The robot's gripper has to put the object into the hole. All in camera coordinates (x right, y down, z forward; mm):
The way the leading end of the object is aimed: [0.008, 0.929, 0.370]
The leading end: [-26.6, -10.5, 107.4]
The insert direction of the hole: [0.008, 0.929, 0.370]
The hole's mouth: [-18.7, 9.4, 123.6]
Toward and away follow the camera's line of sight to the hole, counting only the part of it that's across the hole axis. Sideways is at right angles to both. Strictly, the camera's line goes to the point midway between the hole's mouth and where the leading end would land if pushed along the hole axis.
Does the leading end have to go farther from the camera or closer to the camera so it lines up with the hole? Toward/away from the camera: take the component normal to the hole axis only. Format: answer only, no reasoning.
Farther
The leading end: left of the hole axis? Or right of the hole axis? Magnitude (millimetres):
Left, 9 mm
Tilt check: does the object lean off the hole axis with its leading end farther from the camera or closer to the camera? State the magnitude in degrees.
0.0°
